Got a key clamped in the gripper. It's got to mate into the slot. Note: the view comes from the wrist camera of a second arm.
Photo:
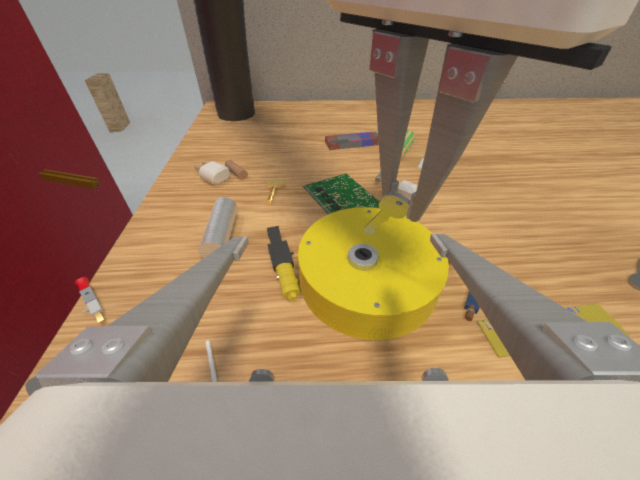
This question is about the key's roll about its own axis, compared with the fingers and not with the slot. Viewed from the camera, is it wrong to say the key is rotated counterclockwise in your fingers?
No
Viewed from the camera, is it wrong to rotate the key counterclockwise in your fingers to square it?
Yes
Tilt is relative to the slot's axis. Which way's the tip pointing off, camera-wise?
Away from the camera.
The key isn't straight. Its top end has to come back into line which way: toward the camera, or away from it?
away
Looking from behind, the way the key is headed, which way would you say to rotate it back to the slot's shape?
Clockwise.
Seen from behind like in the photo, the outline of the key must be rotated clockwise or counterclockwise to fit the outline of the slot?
clockwise
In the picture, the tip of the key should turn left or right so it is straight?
right
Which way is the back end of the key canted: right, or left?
It's canted right.
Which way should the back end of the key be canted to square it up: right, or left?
It should be canted left.
